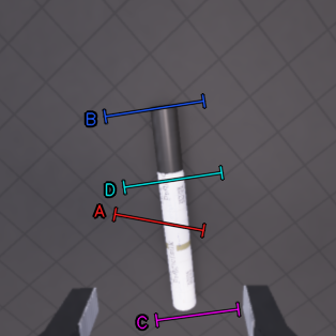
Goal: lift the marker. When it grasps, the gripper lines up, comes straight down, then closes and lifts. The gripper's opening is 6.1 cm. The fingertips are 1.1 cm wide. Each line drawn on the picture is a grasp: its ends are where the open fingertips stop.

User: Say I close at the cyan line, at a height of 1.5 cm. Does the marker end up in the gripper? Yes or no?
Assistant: No
